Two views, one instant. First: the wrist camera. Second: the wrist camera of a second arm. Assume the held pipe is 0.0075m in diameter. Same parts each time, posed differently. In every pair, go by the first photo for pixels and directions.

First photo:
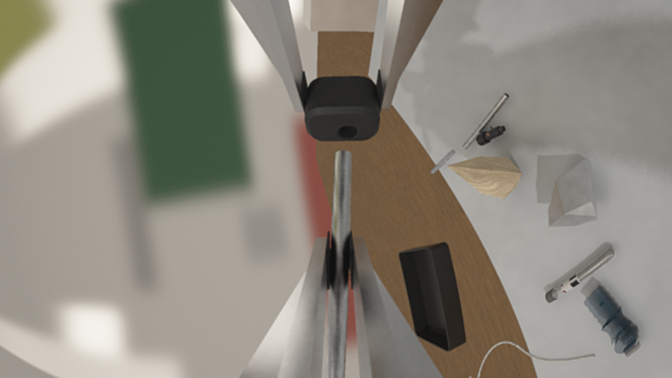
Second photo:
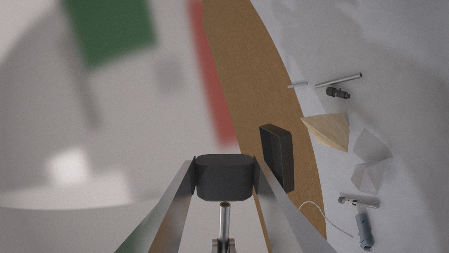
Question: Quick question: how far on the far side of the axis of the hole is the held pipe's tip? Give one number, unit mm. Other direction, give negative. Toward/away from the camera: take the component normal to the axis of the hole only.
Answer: 1.4
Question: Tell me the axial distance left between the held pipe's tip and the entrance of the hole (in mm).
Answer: 11.3

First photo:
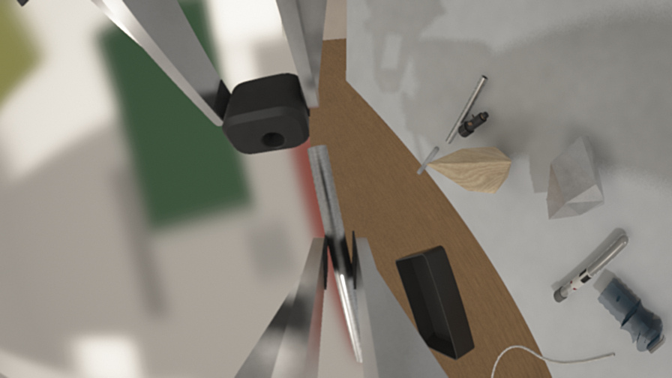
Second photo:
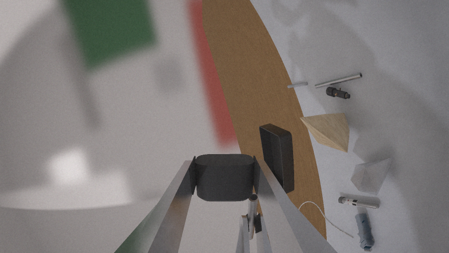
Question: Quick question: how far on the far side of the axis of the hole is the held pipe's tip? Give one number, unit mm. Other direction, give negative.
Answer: -3.2
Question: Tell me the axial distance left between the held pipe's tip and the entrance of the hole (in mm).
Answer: 5.7

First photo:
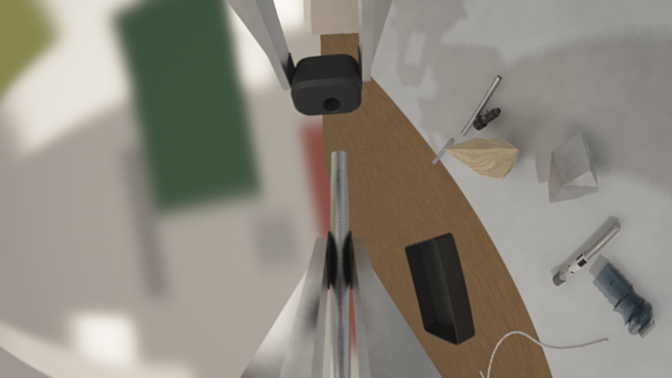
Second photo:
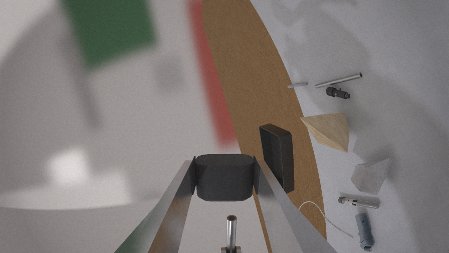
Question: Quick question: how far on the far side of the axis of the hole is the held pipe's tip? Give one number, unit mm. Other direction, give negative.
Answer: 5.3
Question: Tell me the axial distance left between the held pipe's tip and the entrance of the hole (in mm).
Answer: 26.6

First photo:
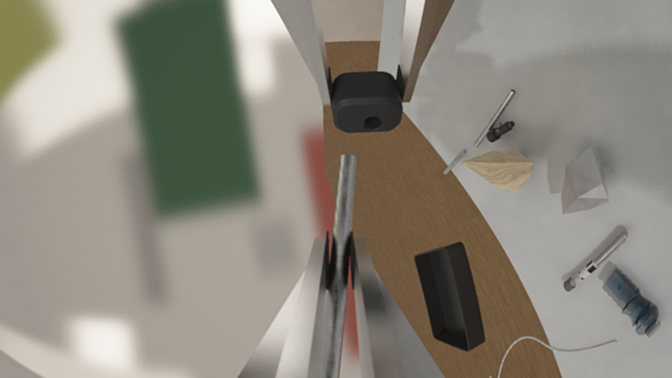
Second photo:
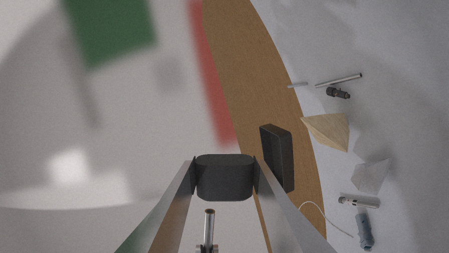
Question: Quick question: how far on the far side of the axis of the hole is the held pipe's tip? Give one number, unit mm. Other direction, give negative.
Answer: 2.4
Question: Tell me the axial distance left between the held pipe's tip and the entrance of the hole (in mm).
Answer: 18.5

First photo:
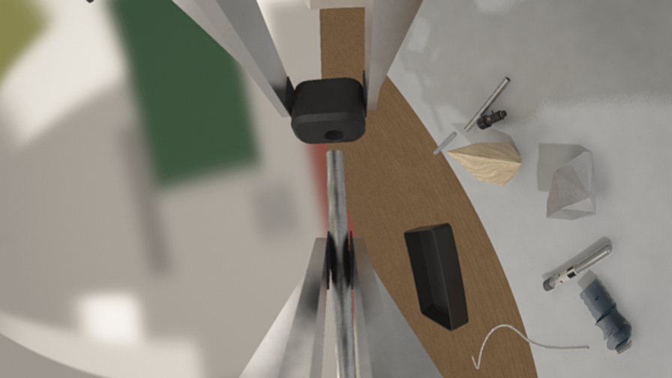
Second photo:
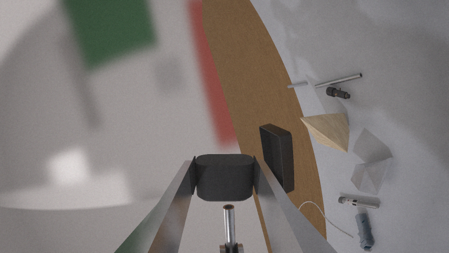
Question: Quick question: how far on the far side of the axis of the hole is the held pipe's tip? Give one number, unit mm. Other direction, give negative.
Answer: -2.5
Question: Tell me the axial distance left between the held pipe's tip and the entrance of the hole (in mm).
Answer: 10.9

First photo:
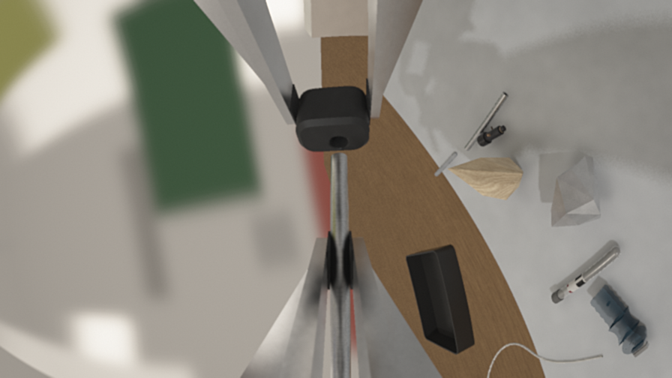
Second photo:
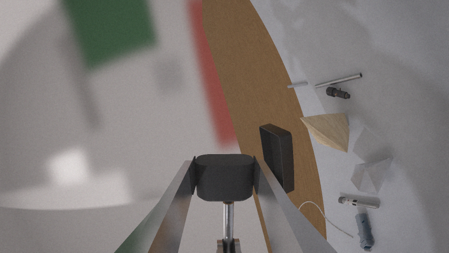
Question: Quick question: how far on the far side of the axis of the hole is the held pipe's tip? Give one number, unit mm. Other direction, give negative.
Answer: 0.0
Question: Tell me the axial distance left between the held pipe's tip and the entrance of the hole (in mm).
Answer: 8.2
